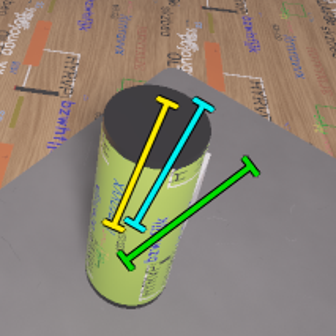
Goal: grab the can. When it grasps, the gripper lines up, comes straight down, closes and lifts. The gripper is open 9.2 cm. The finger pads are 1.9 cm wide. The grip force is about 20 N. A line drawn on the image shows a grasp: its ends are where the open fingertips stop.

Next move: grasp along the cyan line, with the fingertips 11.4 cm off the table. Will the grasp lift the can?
Yes
